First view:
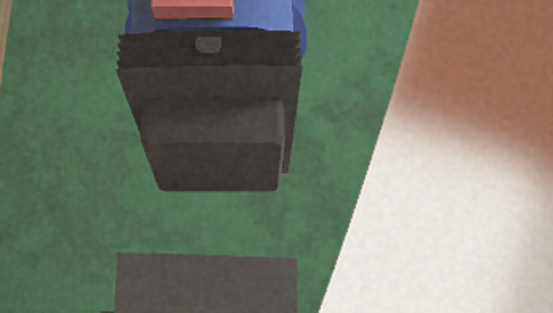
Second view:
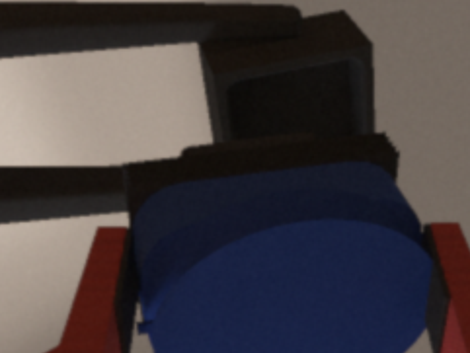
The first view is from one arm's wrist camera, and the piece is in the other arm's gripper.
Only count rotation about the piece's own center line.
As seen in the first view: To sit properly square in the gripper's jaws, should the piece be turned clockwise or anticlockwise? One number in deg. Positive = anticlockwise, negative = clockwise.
0

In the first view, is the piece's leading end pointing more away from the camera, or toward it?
Toward
